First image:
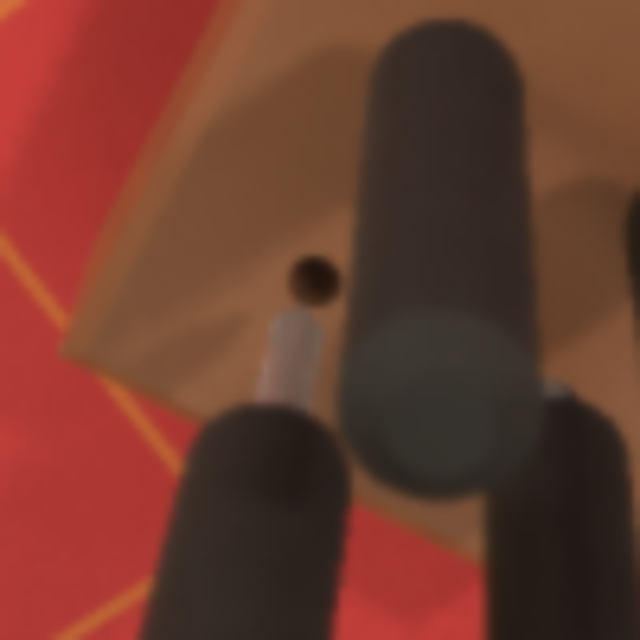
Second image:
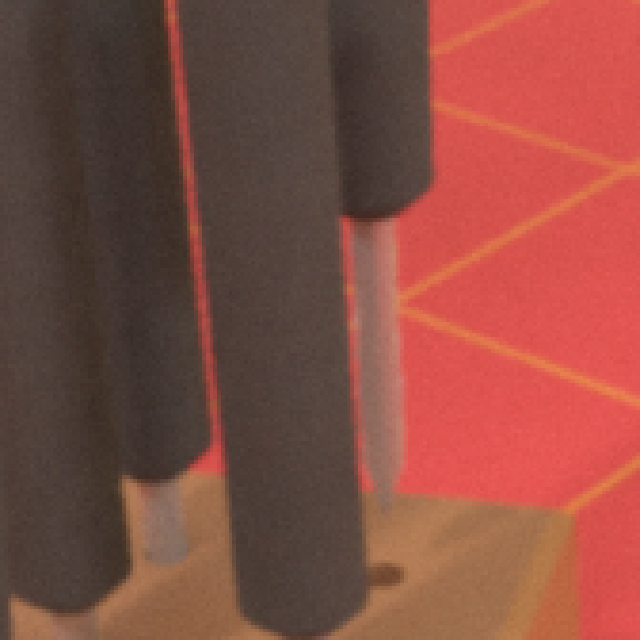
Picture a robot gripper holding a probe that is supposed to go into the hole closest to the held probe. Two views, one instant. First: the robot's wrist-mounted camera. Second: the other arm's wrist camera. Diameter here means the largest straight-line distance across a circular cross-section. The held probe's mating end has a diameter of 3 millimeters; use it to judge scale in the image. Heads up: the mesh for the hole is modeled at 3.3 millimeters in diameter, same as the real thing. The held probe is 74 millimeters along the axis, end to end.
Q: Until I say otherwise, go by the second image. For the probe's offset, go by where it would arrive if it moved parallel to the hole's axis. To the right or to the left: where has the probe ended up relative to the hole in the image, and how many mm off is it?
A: To the right, 0.6 mm
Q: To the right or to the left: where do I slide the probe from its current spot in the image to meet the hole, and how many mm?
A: To the left, 0.6 mm
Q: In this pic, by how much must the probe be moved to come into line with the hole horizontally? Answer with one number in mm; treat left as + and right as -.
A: +0.6 mm
